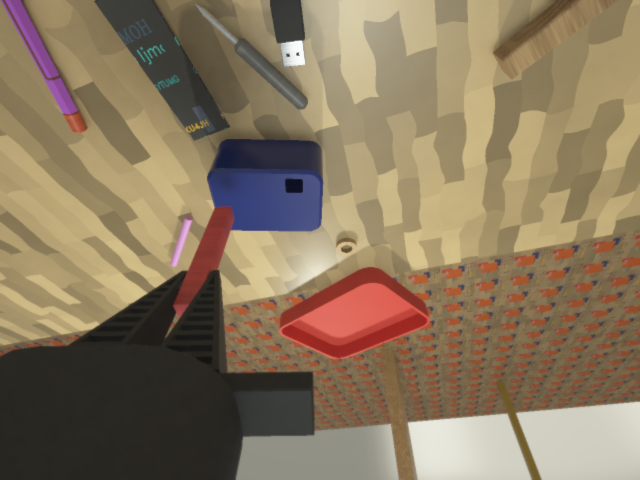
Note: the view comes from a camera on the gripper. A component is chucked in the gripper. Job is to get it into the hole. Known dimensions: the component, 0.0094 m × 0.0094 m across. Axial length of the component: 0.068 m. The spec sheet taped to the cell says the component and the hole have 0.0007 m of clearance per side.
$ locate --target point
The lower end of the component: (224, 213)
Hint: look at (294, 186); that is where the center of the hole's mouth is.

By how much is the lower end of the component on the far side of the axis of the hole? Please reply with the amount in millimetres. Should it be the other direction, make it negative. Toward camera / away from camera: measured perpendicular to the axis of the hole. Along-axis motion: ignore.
+11.1
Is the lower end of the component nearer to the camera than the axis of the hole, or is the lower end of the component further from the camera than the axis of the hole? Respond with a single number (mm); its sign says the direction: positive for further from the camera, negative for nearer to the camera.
+11.1
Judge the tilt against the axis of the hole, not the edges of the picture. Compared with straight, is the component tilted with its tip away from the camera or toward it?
It's tilted with its tip away from the camera.
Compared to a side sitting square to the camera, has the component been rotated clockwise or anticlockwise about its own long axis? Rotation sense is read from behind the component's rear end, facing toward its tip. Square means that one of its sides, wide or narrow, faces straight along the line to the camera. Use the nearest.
anticlockwise
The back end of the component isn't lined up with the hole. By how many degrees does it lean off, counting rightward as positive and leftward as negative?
-1.9°
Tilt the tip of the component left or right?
Left
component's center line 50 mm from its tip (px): (200, 279)
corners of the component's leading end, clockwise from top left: (214, 206), (231, 206), (234, 220), (218, 220)
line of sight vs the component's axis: 38.9 degrees
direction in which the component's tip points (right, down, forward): [0.00, -0.65, 0.76]
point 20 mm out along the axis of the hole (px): (292, 207)
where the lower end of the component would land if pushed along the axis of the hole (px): (232, 187)
